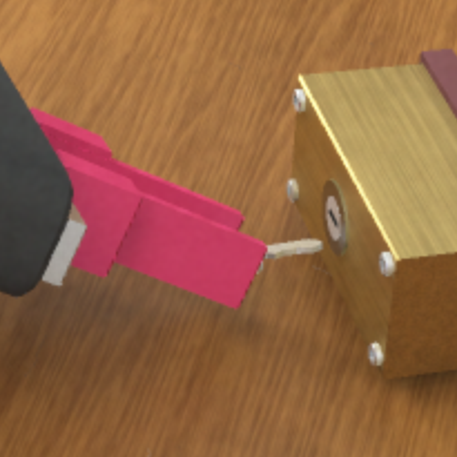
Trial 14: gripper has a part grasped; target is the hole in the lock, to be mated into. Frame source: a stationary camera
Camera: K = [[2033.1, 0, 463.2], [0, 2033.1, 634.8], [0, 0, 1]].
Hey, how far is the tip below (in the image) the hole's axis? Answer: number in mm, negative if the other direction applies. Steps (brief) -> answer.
Tip at [321, 244], hole at [333, 218]
Gap along the axis ≈ 3.2 mm
Pushed straight in, it lands at [331, 243]
Its miss has a component of 25.0 px down in the image
Scale that way ≈ 3.33 px/mm
Offset = 25.0 / 3.33 = 7.5 mm
Answer: 7.5
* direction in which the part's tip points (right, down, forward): [0.93, -0.21, 0.29]
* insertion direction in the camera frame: [0.93, -0.18, 0.32]
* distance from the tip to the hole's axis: 9.5 mm
